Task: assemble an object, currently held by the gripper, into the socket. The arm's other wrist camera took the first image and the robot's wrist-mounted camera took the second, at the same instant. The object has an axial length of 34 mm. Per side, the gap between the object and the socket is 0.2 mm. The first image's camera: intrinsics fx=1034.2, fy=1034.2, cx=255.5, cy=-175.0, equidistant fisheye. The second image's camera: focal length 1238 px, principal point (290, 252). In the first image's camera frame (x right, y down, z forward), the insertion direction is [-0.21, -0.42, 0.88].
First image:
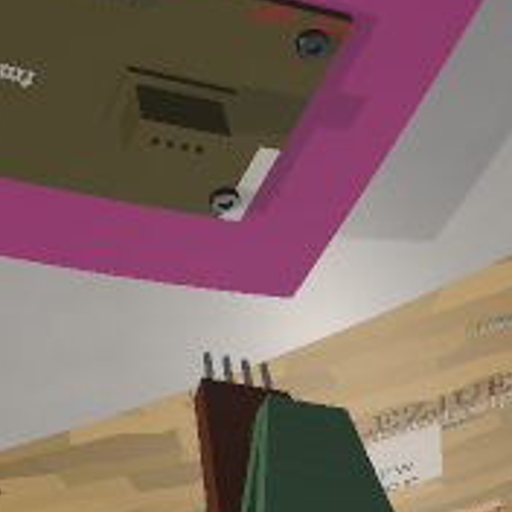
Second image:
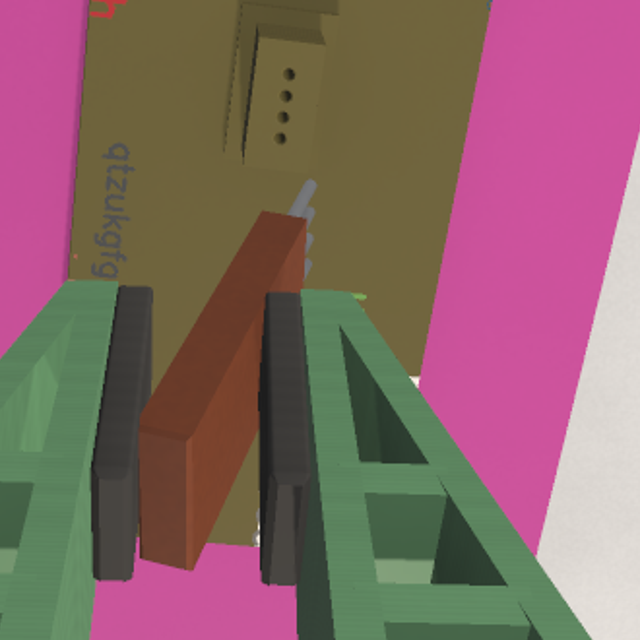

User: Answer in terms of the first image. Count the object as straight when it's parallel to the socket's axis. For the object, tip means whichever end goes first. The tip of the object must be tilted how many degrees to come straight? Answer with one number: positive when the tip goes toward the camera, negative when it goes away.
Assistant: +21°

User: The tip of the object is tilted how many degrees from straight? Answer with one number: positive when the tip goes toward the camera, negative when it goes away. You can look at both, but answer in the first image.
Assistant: -21°

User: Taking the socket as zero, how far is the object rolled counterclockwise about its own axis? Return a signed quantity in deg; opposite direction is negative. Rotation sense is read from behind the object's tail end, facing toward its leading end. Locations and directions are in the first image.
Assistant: 4

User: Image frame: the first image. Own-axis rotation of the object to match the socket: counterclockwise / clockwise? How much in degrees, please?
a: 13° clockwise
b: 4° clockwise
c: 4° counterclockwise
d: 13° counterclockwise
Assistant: b

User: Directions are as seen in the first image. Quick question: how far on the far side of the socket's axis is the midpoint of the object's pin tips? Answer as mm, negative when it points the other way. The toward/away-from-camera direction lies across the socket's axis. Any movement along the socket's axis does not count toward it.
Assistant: 0
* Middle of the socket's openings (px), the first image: (178, 145)
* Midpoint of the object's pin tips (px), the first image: (235, 360)
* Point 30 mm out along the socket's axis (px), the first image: (212, 289)
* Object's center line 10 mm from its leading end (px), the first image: (243, 404)
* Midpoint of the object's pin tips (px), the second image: (308, 224)
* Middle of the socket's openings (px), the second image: (283, 106)
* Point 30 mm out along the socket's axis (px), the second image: (298, 188)
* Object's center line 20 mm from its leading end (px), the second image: (235, 365)
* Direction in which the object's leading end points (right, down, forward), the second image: [0.27, -0.51, 0.82]
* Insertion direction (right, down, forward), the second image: [-0.05, -0.36, 0.93]
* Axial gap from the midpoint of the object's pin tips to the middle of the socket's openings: 42 mm
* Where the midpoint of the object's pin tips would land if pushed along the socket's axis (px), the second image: (284, 99)
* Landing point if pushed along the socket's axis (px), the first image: (183, 146)
